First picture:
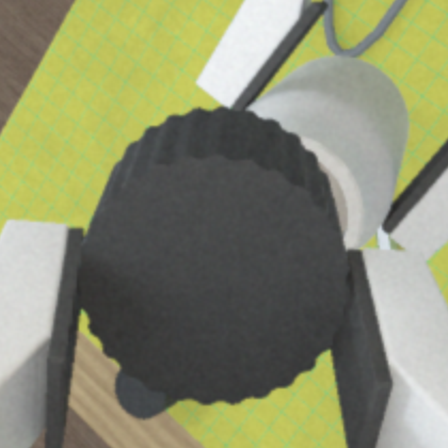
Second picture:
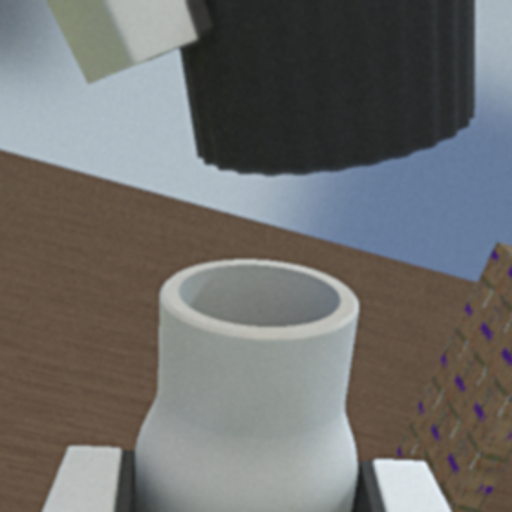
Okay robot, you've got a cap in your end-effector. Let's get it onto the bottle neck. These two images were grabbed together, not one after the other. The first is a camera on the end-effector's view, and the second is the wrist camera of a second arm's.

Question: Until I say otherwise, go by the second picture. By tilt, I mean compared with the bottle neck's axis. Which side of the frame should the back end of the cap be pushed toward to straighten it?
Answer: Right

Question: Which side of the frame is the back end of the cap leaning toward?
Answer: Left

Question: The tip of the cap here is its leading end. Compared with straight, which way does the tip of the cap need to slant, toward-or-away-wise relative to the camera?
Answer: Toward the camera

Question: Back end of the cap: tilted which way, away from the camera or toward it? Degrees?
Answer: Toward the camera, 3°

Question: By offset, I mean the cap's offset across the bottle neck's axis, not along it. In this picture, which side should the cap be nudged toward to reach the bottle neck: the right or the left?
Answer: It should be nudged toward the left.

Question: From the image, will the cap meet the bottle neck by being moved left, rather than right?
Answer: Yes

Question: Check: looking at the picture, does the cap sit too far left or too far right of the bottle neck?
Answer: Too far right
